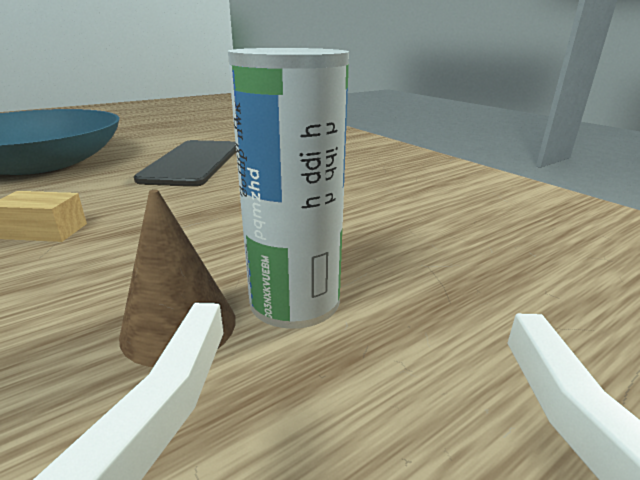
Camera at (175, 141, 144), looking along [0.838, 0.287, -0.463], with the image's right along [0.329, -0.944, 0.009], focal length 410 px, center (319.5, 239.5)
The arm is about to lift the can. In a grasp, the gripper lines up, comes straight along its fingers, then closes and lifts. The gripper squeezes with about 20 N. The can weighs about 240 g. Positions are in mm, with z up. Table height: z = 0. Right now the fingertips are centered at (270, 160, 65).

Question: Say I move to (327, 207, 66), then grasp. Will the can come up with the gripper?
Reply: No

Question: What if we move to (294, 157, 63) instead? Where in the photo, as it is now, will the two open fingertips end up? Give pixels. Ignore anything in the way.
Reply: (263, 287) and (512, 295)

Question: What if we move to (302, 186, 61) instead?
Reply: (206, 264) and (429, 271)

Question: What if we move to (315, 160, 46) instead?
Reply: (283, 291) and (493, 297)

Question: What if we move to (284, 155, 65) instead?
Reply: (255, 297) and (523, 306)
